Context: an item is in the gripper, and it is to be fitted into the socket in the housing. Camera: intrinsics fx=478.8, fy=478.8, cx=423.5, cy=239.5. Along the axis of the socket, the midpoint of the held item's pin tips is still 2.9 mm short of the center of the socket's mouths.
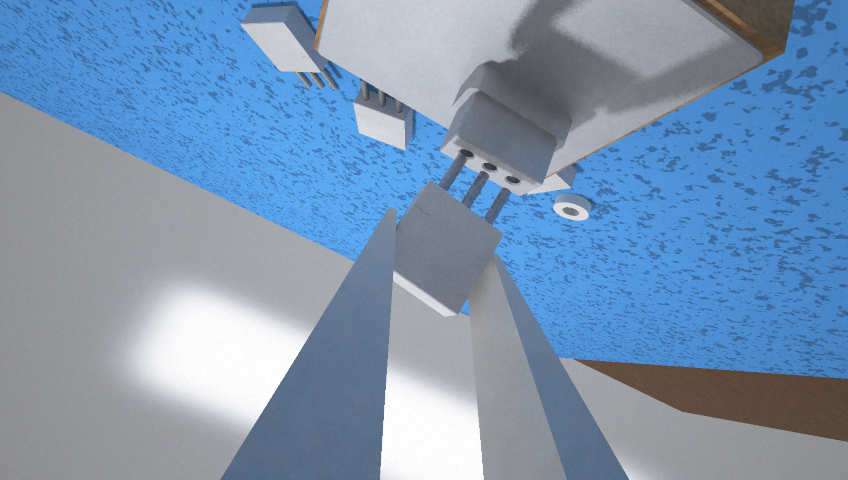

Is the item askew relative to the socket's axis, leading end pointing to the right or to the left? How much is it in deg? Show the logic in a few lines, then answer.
Leading end at (484, 174)
30 mm back along its center line: (432, 258)
If it were straight, that would be at (446, 267)
The difference has a component of 16.9 px to the left
At about 3.74 px/mm, that's 16.9 / 3.74 = 4.5 mm
Its rear end leans asin(4.5 / 30) = 9° that way, so its leading end points to the right
Final answer: Right, 9°
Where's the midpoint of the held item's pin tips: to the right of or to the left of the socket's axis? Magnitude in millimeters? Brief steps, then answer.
Leading end at (484, 174), socket at (489, 167)
Gap along the axis ≈ 2.9 mm
Pushed straight in, it lands at (487, 166)
Its miss has a component of 2.3 px to the left
Scale that way ≈ 3.46 px/mm
Offset = 2.3 / 3.46 = 0.7 mm
Final answer: Left, 0.7 mm
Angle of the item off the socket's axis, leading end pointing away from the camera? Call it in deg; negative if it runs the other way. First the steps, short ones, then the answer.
Leading end at (484, 174)
30 mm back along its center line: (432, 258)
If it were straight, that would be at (446, 267)
The difference has a component of 1.6 px nearer to the camera
At about 1.01 px/mm, that's 1.6 / 1.01 = 1.6 mm
Its rear end leans asin(1.6 / 30) = 3° that way, so its leading end points further from the camera
Final answer: 3
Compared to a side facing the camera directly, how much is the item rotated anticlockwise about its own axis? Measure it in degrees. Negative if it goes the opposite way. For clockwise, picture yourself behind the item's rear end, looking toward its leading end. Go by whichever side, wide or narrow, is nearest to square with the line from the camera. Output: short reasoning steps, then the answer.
Across its leading end, its midline runs from (458, 154) to (510, 193)
Square to the camera, that would run from (456, 157) to (512, 191)
So it's rolled about 11° clockwise
Final answer: -11
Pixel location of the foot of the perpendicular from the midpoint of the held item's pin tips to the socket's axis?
(486, 176)
